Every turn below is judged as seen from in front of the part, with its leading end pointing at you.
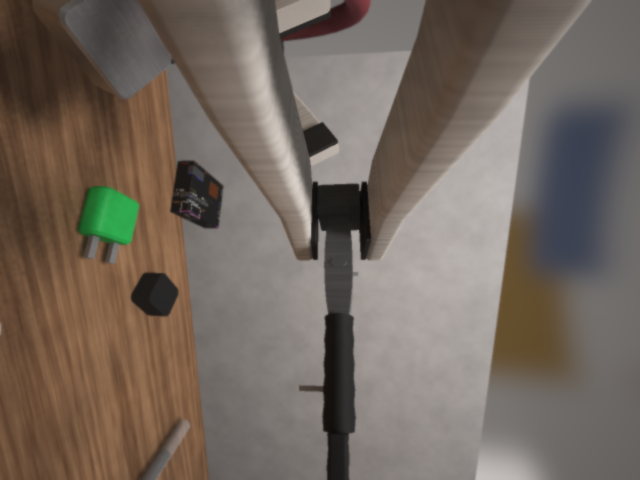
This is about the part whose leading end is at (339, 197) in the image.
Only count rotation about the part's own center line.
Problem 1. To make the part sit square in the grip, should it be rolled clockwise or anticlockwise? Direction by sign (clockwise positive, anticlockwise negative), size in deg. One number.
-5

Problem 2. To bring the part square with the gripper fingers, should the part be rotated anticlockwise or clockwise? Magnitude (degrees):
5° anticlockwise
